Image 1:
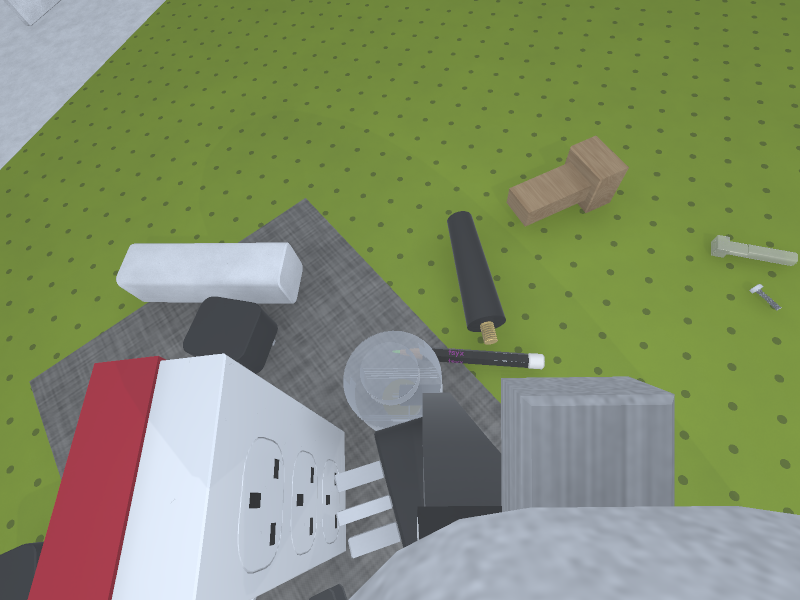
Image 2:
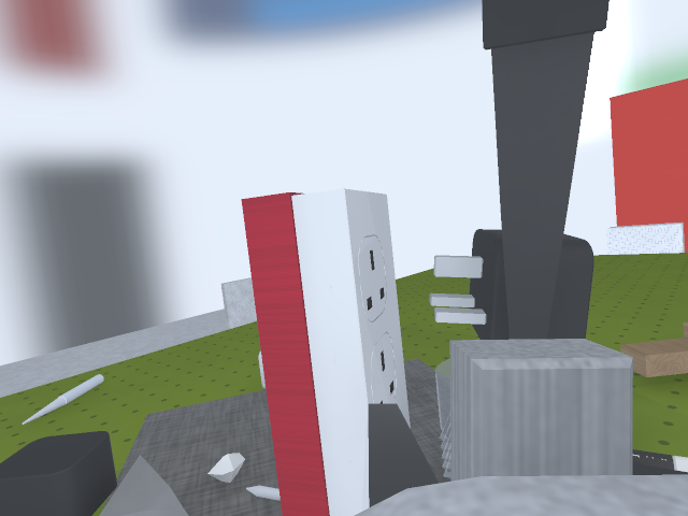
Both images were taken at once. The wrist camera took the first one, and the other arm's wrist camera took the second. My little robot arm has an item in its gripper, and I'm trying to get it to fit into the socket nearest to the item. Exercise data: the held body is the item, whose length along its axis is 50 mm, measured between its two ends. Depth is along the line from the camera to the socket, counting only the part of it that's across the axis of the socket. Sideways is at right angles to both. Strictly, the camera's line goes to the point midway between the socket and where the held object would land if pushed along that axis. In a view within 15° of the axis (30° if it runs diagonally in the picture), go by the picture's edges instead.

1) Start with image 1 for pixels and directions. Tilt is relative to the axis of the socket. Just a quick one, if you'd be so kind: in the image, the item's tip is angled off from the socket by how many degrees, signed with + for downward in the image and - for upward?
+12°
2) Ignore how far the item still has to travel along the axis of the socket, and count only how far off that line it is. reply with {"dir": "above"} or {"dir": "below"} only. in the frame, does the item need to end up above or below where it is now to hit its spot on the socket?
{"dir": "above"}
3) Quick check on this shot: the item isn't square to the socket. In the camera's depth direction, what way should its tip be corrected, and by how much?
Away from the camera, 8°
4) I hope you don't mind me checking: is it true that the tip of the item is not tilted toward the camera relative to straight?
No
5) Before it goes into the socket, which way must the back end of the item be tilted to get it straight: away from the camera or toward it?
The back end must be tilted 8° toward the camera.
